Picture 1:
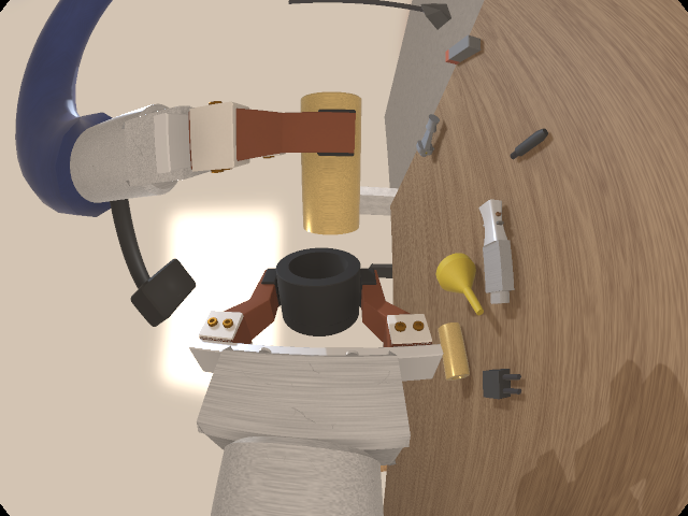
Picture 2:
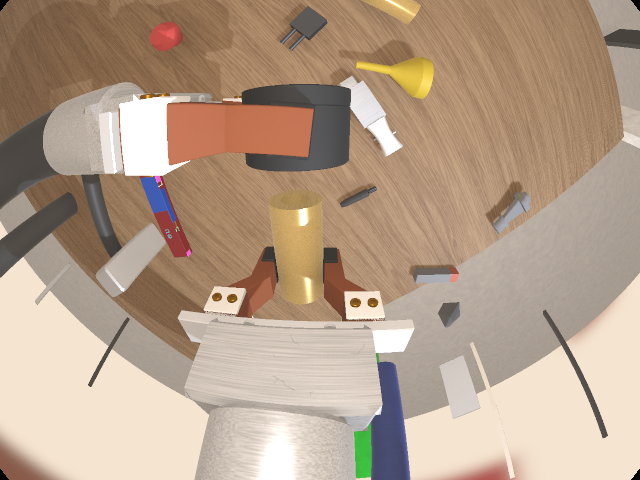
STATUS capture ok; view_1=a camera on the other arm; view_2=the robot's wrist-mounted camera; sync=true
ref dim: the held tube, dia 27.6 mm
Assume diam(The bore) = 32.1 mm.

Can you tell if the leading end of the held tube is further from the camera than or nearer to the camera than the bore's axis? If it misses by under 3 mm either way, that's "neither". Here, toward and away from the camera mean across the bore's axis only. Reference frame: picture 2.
further
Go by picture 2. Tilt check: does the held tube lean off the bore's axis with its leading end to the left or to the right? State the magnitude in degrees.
1.3 deg left
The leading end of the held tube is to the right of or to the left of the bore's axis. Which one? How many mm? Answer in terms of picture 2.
2 mm left
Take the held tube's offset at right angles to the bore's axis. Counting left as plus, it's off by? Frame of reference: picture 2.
2 mm
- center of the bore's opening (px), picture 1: [318, 264]
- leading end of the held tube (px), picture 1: [331, 225]
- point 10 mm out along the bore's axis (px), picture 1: [317, 247]
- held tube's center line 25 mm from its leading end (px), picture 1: [331, 175]
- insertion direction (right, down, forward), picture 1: [0.00, 0.90, 0.43]
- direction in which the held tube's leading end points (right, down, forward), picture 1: [-0.01, 0.91, 0.41]
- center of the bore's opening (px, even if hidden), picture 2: [297, 159]
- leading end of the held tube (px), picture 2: [295, 198]
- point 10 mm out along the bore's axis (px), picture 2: [298, 180]
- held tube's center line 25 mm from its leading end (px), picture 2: [298, 240]
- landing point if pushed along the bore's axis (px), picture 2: [293, 155]
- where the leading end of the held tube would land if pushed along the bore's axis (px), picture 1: [332, 266]
